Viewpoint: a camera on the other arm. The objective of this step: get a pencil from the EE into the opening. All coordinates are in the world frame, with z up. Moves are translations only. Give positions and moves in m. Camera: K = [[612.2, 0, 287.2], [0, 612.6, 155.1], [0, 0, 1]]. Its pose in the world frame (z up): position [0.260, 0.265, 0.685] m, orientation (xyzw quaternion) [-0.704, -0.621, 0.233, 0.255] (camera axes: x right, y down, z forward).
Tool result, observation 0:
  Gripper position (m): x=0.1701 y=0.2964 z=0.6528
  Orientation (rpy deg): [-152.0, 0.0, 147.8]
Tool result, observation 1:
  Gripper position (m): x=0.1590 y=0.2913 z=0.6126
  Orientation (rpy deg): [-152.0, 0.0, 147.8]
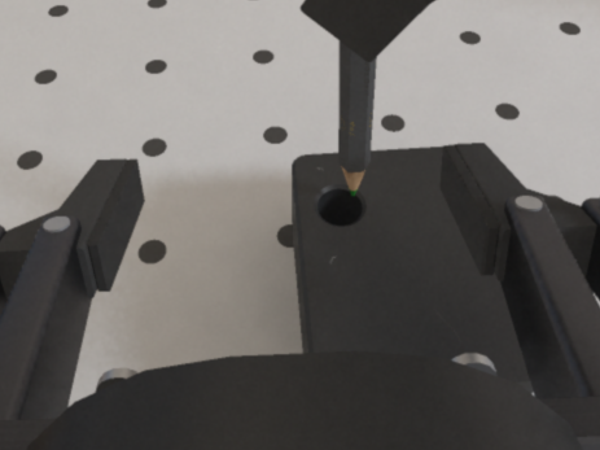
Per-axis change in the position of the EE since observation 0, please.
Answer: x=-0.0111 y=-0.0051 z=-0.0402
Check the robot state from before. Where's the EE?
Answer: x=0.1590 y=0.2913 z=0.6126
